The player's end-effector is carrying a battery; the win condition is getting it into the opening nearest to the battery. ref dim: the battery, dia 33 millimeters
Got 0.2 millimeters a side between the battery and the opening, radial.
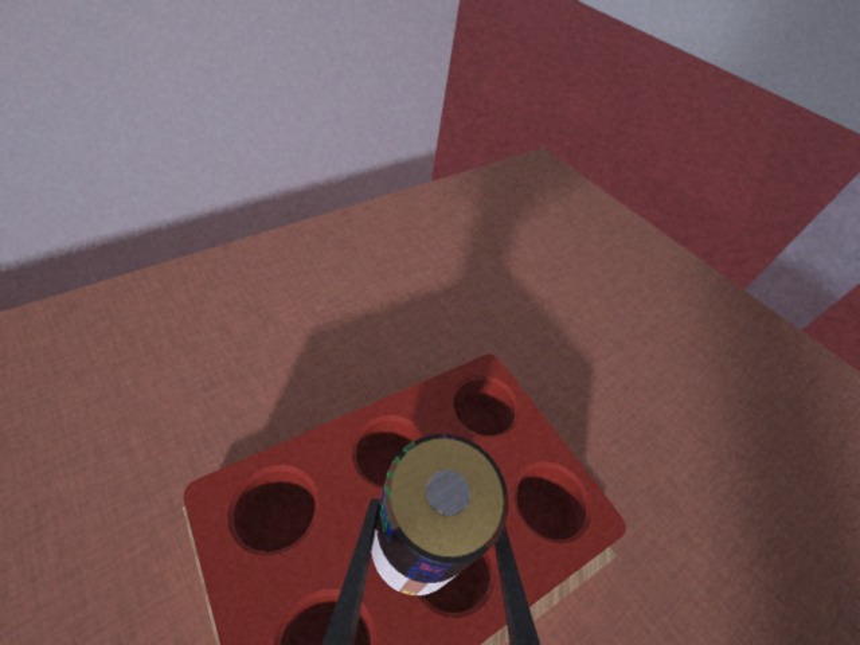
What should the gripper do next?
Tilt the battery's tail end 2° toward the top of the picture, pivoting on its tip. Shift the battery 18.6 mm right and 1.1 mm toward the bottom of the picture. Then slide it straight in.
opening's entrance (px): (453, 564)
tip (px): (416, 543)
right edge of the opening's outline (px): (492, 565)
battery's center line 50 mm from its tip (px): (440, 504)
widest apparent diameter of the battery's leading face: 98 px
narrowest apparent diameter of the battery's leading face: 89 px
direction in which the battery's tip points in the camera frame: [-0.16, 0.60, 0.78]
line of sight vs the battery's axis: 13°
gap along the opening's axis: 28.0 mm
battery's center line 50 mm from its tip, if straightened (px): (436, 497)
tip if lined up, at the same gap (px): (466, 548)
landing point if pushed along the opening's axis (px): (408, 560)
